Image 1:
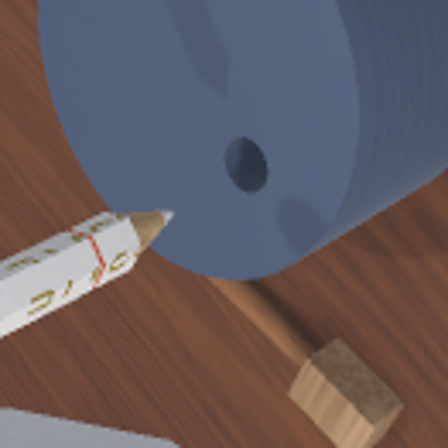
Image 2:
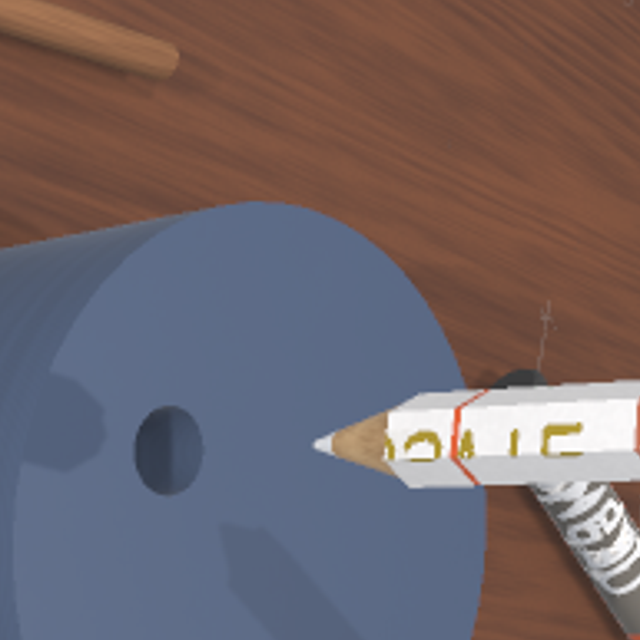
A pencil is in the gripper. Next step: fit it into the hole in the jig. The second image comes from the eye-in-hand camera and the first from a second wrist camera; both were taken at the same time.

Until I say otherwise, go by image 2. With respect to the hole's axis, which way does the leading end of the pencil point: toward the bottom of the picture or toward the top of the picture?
Up

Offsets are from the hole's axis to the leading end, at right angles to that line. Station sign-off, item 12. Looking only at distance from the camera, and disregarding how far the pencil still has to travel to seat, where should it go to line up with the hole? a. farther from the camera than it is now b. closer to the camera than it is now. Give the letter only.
a

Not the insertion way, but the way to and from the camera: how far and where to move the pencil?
3.2 mm farther from the camera

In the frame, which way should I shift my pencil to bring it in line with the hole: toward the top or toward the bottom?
top

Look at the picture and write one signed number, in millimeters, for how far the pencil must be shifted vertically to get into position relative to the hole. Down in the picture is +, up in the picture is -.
-1.4 mm

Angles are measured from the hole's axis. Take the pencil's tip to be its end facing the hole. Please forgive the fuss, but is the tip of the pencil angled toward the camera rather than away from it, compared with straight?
No

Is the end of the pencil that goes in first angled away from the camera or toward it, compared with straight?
away
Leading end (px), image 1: (171, 213)
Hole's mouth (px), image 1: (245, 165)
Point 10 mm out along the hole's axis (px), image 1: (204, 185)
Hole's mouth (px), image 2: (169, 450)
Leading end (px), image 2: (317, 444)
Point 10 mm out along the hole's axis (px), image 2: (246, 439)
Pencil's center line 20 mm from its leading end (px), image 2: (481, 437)
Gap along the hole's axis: 21.5 mm
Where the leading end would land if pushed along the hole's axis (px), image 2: (145, 467)
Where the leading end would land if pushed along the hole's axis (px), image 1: (262, 167)
